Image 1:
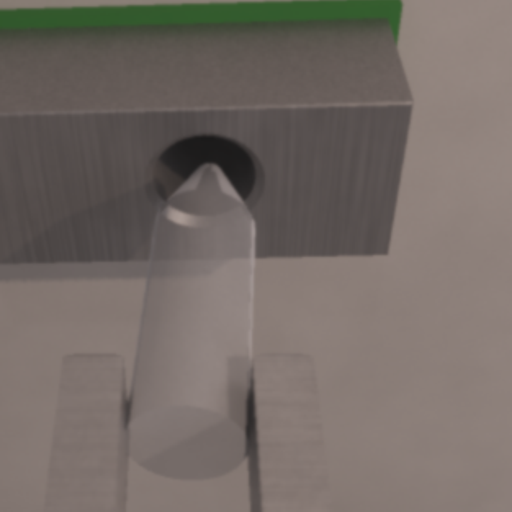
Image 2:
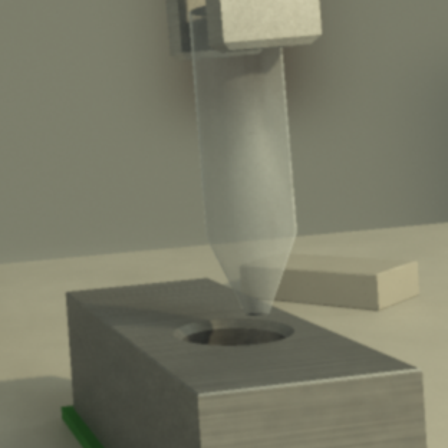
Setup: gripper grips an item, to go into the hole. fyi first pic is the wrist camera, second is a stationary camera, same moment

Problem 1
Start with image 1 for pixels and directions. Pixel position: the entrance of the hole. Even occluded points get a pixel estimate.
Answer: [204, 182]
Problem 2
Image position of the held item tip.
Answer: [209, 172]
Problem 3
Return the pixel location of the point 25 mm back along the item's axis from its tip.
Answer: [201, 263]
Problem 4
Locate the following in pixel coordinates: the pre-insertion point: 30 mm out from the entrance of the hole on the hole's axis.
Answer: [206, 293]
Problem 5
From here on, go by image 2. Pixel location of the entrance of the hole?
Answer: [232, 331]
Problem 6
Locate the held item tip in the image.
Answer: [257, 314]
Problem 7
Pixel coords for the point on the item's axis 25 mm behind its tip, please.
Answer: [247, 189]
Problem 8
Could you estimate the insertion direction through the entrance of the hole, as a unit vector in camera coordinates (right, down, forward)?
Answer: [0.07, 1.00, 0.03]
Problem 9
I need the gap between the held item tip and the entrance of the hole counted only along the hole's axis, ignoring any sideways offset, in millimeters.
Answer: 3
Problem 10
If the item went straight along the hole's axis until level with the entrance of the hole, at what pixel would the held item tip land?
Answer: [258, 330]
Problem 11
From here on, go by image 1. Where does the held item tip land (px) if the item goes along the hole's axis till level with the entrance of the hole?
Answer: [209, 162]
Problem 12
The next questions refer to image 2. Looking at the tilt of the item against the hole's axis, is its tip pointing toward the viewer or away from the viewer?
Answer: Toward
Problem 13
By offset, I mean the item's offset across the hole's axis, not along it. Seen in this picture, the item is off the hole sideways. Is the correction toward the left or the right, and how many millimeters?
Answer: Toward the left, 5 mm
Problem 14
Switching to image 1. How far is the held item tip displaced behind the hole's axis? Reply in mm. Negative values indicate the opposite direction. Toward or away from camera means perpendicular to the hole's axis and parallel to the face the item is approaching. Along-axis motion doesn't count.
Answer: -5
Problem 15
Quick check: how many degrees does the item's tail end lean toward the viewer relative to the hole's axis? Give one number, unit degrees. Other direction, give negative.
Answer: 1
